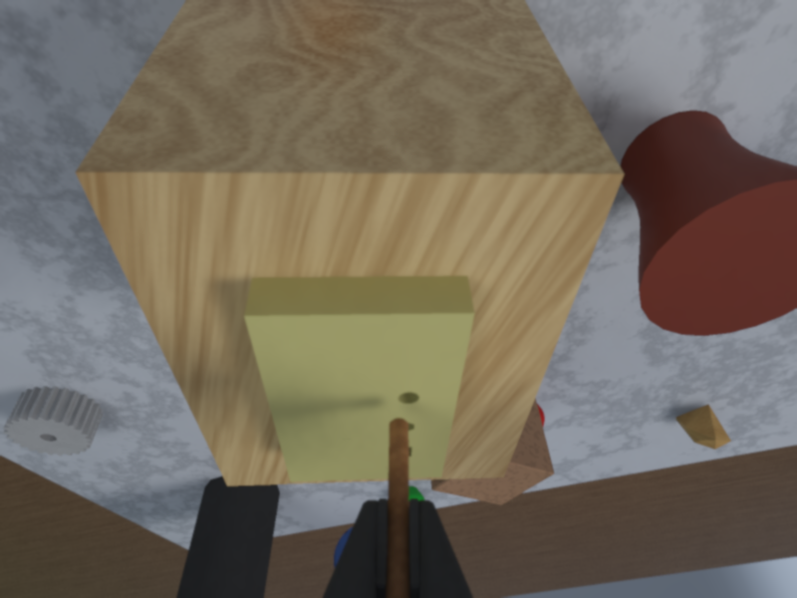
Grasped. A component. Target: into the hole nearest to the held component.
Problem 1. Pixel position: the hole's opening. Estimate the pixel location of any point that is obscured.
(408, 398)
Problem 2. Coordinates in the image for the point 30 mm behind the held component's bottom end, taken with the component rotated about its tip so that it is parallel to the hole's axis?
(406, 573)
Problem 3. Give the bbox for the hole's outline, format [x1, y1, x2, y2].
[398, 392, 419, 403]
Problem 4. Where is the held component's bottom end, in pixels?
(398, 421)
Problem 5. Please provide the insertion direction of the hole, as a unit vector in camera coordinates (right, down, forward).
[-0.05, -0.74, 0.68]
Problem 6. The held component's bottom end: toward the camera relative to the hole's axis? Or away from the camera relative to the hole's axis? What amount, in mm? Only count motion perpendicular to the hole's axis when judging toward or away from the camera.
Away, 0.5 mm
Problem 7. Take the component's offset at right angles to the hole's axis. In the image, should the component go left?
No
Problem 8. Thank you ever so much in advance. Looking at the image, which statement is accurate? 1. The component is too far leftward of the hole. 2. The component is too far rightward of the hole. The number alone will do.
1
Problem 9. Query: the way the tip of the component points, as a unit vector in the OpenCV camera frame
[0.00, -0.74, 0.67]
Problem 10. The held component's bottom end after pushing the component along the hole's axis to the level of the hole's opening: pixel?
(397, 400)
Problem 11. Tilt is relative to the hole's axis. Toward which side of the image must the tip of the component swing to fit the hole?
Left
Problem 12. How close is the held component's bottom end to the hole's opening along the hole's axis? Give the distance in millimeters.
5.2 mm
